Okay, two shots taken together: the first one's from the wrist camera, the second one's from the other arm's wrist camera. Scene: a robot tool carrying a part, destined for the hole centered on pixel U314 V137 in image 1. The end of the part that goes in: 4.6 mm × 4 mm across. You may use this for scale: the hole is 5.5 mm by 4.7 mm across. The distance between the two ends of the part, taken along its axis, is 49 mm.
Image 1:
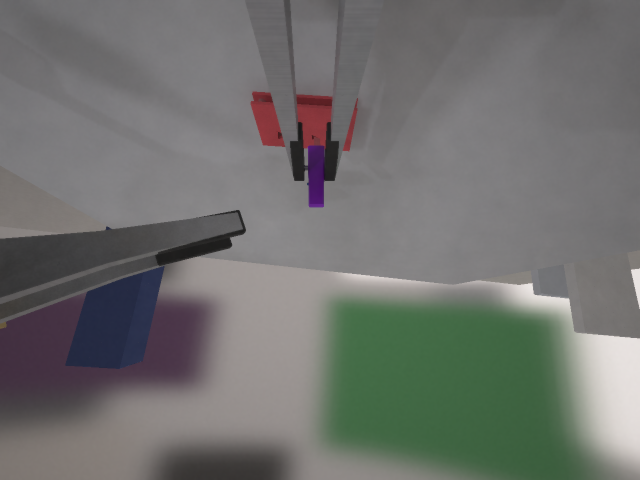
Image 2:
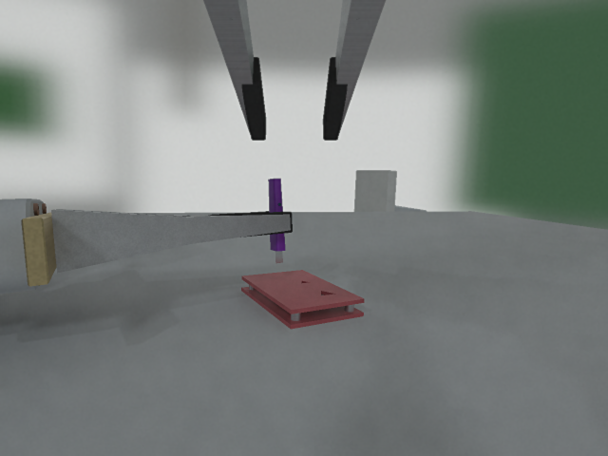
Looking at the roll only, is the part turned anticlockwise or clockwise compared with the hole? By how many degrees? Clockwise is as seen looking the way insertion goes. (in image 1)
Hard to tell from this view: somewhere between 15° clockwise and 22° anticlockwise. A closer look or another angle would help.
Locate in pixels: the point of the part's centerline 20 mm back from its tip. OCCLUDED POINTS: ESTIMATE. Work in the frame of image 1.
(316, 165)
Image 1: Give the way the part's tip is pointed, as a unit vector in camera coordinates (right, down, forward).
[0.00, -0.95, 0.31]
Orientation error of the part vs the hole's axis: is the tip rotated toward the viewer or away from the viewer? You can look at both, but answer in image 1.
Away
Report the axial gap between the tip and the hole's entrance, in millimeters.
12.7
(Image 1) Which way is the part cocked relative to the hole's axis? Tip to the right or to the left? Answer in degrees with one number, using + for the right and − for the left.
-5
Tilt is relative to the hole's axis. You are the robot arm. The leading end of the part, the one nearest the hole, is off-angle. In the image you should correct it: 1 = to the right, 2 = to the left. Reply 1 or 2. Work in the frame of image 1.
1
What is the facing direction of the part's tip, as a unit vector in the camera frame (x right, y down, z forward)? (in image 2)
[0.04, 1.00, 0.08]
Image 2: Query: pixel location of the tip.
(278, 262)
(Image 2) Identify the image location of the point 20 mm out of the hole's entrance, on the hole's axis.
(305, 249)
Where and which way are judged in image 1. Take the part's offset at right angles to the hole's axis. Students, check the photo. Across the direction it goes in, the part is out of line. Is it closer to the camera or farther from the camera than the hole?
Closer
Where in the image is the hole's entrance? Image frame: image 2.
(304, 282)
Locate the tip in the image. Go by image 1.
(316, 138)
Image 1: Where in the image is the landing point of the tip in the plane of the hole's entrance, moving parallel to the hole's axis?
(317, 122)
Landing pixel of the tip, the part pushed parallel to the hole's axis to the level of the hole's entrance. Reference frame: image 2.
(277, 283)
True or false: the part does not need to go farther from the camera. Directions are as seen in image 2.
False
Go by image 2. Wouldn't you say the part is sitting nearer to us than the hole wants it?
Yes
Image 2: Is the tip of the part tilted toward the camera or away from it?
toward
